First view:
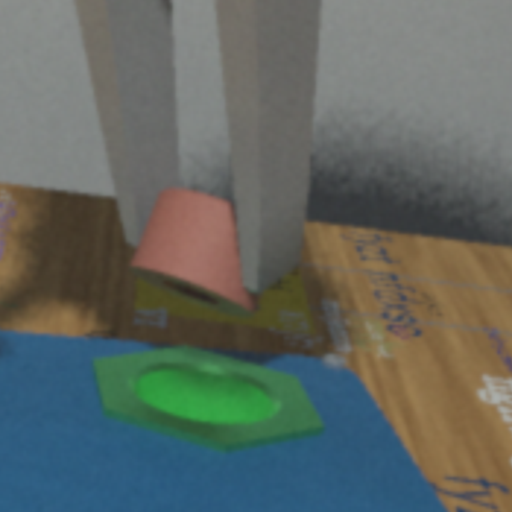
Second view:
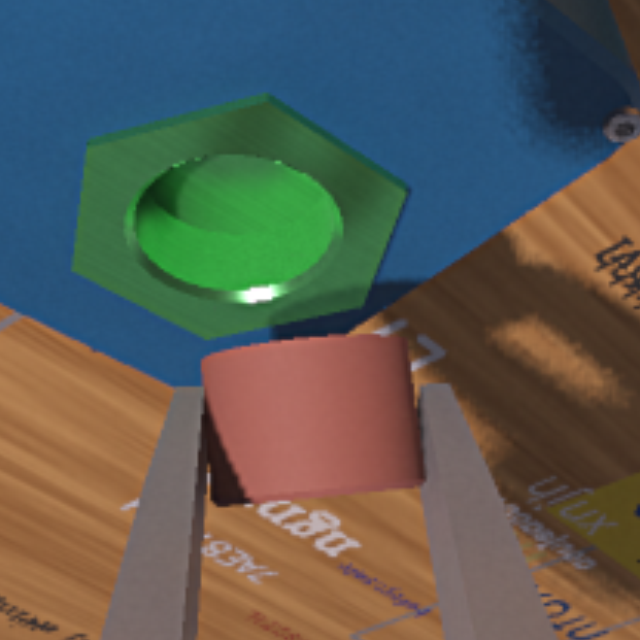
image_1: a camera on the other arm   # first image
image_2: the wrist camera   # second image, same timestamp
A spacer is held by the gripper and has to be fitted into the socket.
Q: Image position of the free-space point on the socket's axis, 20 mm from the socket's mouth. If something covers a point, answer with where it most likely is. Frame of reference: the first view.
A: (219, 294)

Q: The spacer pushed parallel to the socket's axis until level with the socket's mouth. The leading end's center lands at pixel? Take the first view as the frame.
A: (179, 371)

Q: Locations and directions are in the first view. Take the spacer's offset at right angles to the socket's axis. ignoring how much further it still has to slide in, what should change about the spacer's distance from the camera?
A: make it closer

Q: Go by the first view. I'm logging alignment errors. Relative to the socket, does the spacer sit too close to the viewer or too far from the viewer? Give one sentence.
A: It sits too far from the viewer.

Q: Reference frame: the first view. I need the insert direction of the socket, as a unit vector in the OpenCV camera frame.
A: [-0.10, 0.95, 0.30]

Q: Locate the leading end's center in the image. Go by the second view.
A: (304, 351)

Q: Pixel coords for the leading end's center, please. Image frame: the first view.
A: (191, 292)

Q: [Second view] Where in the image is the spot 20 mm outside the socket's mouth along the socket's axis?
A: (229, 357)

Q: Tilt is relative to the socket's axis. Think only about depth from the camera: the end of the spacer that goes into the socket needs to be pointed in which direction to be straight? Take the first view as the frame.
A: Away from the camera

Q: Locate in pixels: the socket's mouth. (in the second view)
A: (233, 232)

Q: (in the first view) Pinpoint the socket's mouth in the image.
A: (204, 391)

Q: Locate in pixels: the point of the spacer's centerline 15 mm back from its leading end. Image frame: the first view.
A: (218, 222)

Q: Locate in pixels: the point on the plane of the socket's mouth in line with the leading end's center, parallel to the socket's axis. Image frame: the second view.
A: (301, 248)

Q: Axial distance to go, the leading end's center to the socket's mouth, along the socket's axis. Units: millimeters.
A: 17 mm

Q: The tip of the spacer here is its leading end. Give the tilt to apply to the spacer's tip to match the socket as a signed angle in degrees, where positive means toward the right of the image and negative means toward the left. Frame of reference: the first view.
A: +12°

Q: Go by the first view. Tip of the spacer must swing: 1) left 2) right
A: 2

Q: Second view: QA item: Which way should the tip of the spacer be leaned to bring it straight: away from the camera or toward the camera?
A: The tip should be leaned 29° away from the camera.
